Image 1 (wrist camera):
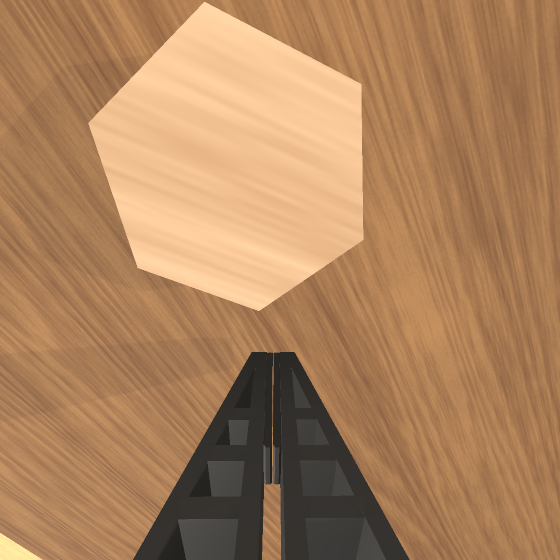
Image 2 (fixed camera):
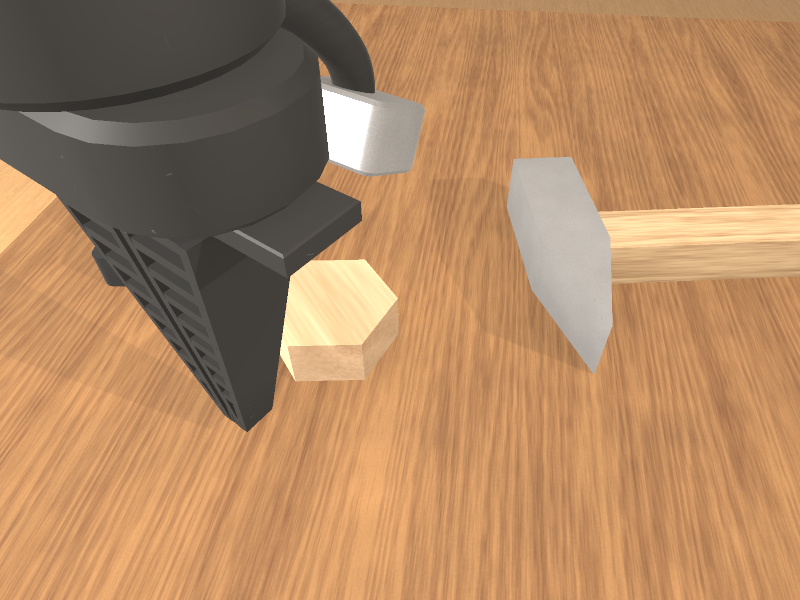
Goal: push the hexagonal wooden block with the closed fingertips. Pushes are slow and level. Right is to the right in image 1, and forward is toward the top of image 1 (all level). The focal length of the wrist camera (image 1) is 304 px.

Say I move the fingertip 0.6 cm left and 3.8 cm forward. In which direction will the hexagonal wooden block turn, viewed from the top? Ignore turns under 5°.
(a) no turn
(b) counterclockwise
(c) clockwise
a

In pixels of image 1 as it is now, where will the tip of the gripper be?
(246, 251)
